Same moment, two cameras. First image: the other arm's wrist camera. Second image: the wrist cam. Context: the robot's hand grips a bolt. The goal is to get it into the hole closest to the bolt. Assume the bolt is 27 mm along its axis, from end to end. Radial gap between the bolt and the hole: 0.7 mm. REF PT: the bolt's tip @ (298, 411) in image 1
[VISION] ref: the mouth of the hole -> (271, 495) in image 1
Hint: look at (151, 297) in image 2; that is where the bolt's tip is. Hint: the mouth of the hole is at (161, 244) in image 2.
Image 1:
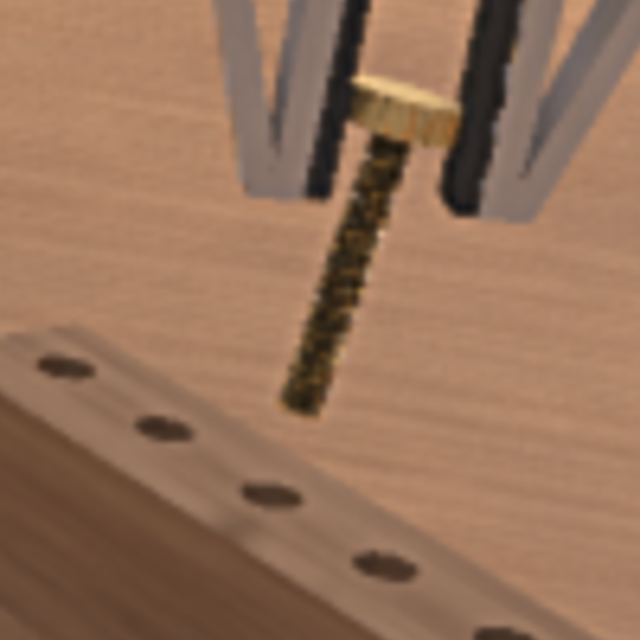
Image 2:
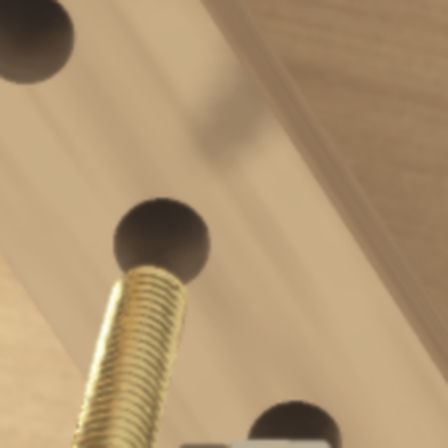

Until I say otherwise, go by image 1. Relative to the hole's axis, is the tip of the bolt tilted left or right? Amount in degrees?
7 degrees left

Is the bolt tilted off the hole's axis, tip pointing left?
Yes

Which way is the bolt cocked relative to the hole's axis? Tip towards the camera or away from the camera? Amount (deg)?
10 degrees towards

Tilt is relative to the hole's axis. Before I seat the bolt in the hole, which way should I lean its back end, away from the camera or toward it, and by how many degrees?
Toward the camera, by 10 degrees.

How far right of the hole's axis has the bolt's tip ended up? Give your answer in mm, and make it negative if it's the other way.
+0.7

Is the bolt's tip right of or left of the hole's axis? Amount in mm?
0.7 mm right

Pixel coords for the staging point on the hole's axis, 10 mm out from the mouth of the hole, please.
(294, 383)

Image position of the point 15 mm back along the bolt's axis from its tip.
(358, 235)

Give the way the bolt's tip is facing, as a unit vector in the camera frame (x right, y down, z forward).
[-0.24, 0.90, 0.35]

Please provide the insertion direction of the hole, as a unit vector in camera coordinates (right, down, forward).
[-0.09, 0.87, 0.48]

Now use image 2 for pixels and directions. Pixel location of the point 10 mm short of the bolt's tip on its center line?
(125, 400)

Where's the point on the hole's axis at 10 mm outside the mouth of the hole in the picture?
(167, 315)

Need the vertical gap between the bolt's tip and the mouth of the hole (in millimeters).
7.6

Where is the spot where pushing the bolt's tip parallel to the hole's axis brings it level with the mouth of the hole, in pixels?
(147, 244)

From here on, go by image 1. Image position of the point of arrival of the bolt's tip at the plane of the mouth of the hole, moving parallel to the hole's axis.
(280, 496)

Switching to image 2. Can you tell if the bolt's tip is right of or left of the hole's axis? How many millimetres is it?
0.8 mm left
